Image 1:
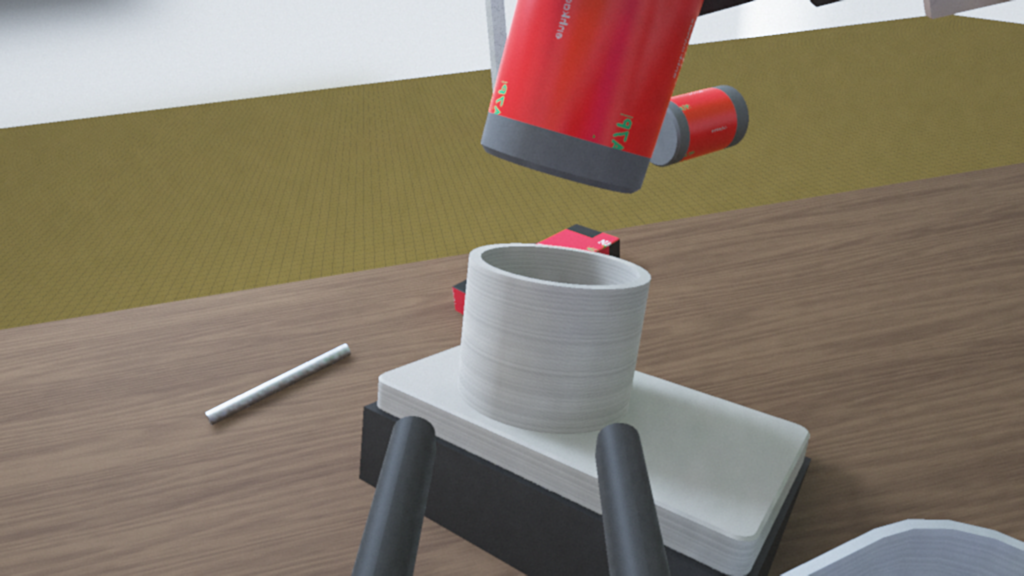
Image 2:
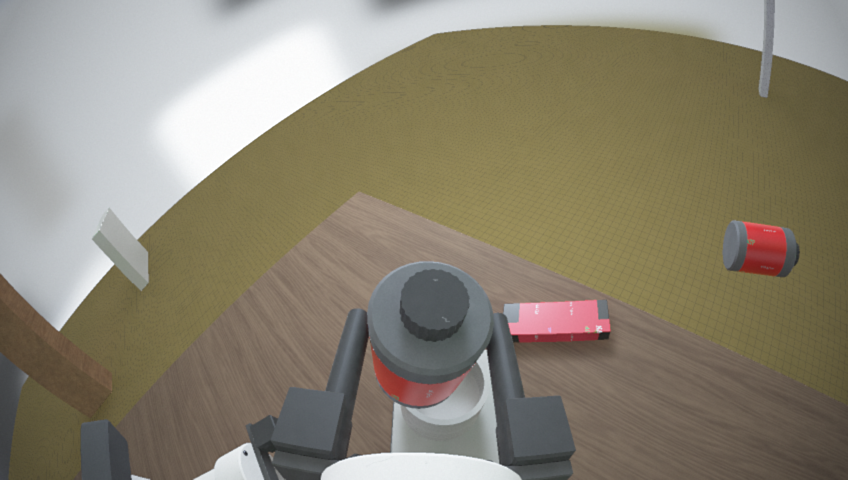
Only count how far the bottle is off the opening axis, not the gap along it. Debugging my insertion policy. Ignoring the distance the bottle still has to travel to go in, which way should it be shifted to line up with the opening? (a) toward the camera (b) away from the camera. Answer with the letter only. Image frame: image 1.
b
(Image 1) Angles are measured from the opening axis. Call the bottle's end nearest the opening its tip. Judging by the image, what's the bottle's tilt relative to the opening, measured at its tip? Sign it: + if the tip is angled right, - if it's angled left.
-9°
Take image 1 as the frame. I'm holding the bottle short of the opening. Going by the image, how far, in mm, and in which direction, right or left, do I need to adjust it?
4.3 mm, right
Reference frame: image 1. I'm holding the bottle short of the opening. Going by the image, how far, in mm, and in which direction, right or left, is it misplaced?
4.3 mm, left
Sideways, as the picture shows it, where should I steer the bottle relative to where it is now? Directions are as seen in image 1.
Further right
